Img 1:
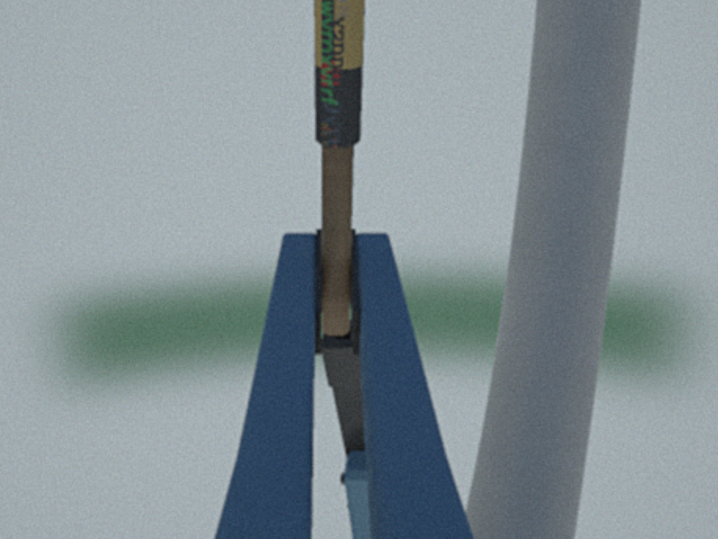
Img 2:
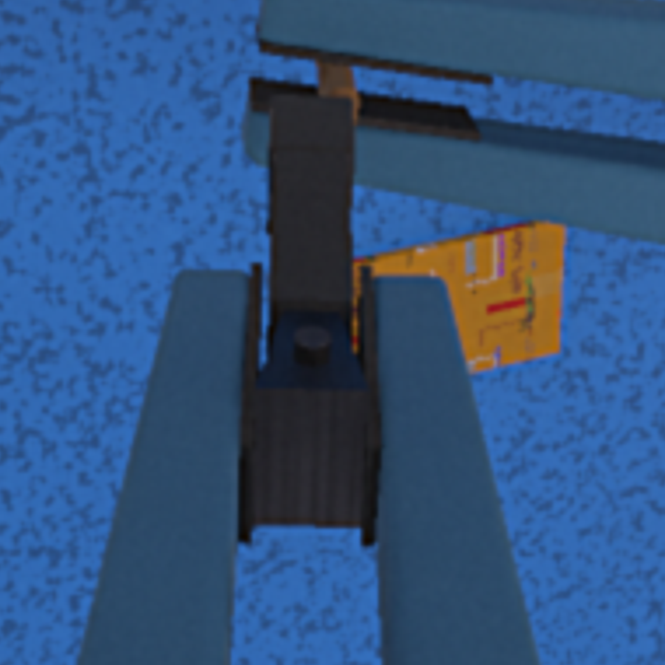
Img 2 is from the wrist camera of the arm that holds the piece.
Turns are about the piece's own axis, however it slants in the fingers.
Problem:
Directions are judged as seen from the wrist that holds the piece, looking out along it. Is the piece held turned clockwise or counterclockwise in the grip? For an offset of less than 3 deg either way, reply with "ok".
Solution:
ok
